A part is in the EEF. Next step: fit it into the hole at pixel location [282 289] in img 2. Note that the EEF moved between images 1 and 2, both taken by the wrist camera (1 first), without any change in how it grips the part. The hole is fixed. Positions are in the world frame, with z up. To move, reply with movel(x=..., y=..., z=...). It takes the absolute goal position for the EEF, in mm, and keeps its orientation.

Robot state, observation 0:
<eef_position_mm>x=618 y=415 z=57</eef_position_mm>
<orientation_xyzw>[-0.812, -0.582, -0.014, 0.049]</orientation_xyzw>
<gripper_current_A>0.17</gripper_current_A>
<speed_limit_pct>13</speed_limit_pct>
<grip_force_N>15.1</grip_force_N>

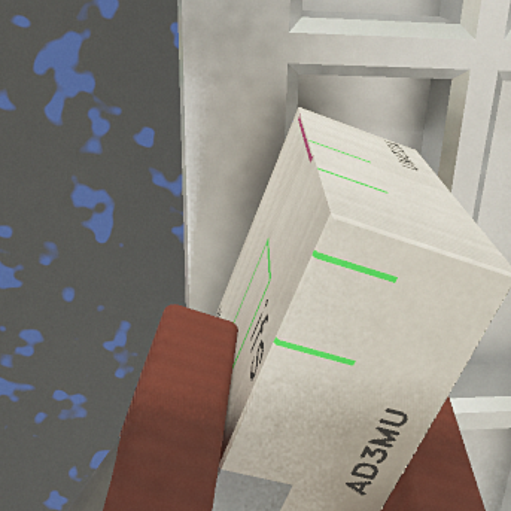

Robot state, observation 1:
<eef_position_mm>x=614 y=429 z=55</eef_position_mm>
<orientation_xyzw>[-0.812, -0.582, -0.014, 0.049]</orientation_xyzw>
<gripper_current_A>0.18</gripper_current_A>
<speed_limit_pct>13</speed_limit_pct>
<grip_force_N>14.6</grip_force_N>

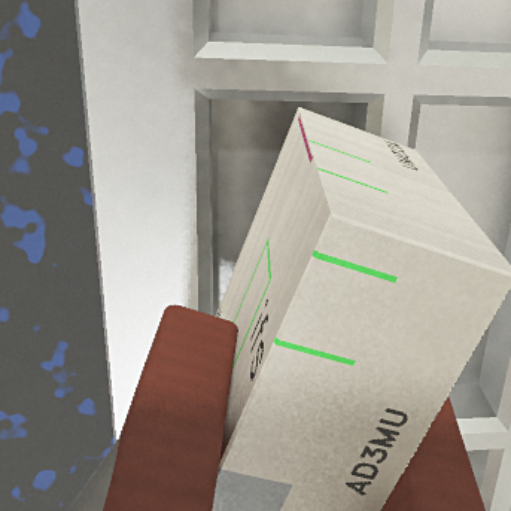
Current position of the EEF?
x=614 y=429 z=55
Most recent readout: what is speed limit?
13%
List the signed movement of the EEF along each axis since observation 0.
x=-4 y=14 z=-2
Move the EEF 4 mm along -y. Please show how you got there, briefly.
Now at x=614 y=429 z=55
Move by x=0 y=-4 z=0
x: 614 + 0 = 614
y: 429 - 4 = 425
z: 55 + 0 = 55
So: movel(x=614, y=425, z=55)
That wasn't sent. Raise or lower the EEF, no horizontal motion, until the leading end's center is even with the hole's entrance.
movel(x=614, y=429, z=49)
